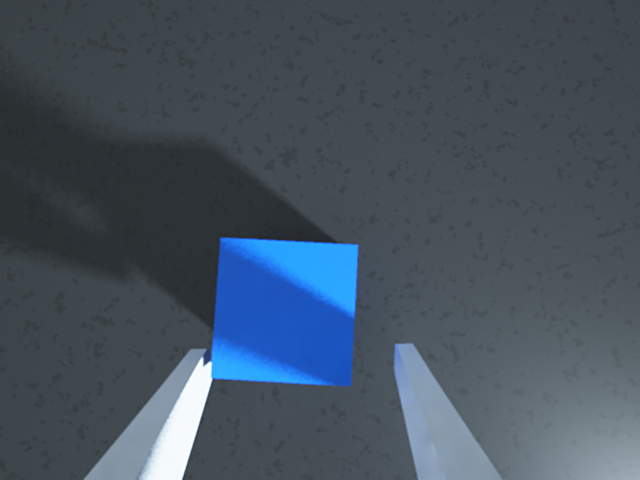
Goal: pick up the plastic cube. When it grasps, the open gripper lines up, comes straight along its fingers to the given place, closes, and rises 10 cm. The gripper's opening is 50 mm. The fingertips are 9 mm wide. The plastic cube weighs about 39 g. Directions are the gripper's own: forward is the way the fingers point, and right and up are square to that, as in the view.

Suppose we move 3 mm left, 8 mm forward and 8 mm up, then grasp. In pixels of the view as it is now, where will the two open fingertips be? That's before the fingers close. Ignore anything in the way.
[202, 319] and [378, 314]

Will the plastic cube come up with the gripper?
Yes.

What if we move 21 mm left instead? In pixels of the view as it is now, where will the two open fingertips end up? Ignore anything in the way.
[132, 362] and [315, 357]
